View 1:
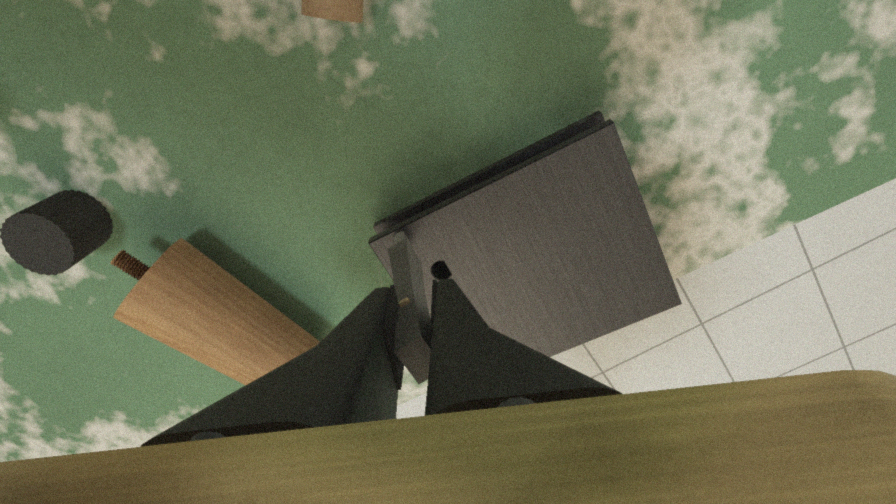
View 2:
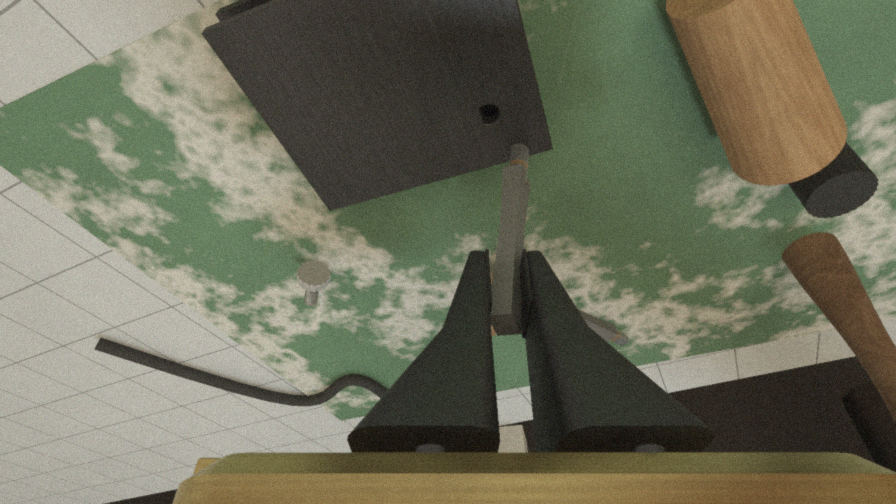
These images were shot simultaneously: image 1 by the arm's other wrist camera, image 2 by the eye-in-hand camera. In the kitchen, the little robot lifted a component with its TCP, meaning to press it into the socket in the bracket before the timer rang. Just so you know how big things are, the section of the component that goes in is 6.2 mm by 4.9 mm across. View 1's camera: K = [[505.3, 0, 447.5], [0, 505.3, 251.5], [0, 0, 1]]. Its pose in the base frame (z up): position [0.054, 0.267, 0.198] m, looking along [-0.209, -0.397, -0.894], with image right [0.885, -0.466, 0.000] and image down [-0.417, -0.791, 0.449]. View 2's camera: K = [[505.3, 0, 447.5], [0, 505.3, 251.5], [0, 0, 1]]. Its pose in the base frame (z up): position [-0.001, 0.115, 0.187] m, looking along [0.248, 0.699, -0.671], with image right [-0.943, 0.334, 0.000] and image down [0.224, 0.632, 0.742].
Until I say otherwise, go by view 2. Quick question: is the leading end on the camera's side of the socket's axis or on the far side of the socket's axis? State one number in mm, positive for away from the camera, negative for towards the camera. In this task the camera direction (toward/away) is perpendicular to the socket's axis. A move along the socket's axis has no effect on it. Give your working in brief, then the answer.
View 2: leading end at (518, 150), socket at (488, 114)
View 1: leading end at (402, 240), socket at (441, 270)
Let g be the gap along the axis, d the offset away from view 2's camera, and s the offset to the right in view 2
s ≈ 7.8 mm
In view 2 it looks 12.1 mm out along the axis: 0.54 g + 0.84 d - 0.04 s = 12.1
In view 1 it looks -9.0 mm out along the axis: 0.48 g - 0.82 d + 0.31 s = -9.0
Solving: g = 0.7 mm, d = 14.3 mm
So: 14.3
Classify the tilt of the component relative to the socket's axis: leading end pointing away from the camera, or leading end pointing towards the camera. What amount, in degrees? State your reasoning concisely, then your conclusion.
If it were straight, the component would be seen about 37° from end-on
It's seen about 39° from end-on
Its tail end leans 39 - 37 = 2° away from the camera, so its leading end points towards the camera
So: towards, 2°
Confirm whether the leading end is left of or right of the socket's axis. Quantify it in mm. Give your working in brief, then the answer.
Leading end at (518, 150), socket at (488, 114)
Gap along the axis ≈ 0.8 mm
Pushed straight in, it lands at (518, 149)
Its miss has a component of 25.5 px right
Scale that way ≈ 3.27 px/mm
Offset = 25.5 / 3.27 = 7.8 mm
So: right, 7.8 mm
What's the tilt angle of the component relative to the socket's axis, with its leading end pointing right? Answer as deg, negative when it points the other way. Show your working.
Leading end at (518, 150)
50 mm back along its center line: (508, 276)
If it were straight, that would be at (537, 272)
The difference has a component of 29.7 px left
At about 3.99 px/mm, that's 29.7 / 3.99 = 7.4 mm
Its tail end leans asin(7.4 / 50) = 9° that way, so its leading end points right
So: 9
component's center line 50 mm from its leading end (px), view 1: (414, 322)
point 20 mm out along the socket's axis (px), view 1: (441, 304)
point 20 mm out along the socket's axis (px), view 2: (492, 155)
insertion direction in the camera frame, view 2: [0.00, -0.74, 0.67]
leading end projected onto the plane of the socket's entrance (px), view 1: (402, 239)
